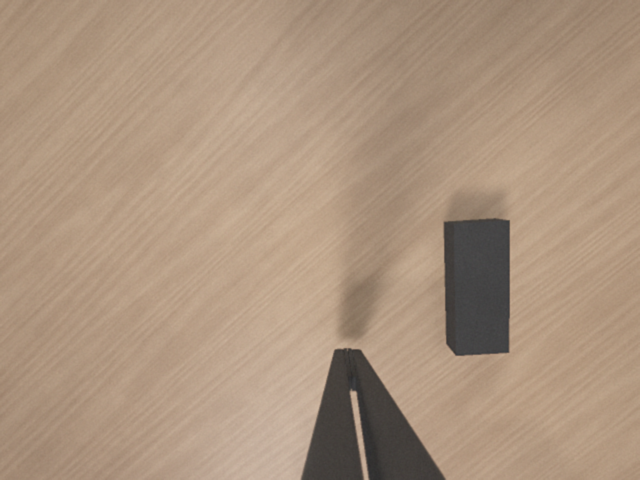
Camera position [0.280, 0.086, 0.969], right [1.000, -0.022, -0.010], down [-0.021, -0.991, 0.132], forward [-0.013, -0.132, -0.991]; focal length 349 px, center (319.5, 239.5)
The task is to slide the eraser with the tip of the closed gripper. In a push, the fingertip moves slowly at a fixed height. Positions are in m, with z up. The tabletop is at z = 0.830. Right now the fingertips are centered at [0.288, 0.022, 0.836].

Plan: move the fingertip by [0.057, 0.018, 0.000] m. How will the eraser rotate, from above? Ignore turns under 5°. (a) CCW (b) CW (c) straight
a

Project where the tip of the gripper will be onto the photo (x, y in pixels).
[492, 309]

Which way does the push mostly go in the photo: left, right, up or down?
right

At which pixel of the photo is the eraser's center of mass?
[475, 286]

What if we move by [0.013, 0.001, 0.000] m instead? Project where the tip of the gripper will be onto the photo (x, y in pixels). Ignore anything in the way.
[379, 351]

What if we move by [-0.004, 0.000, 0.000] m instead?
[338, 354]
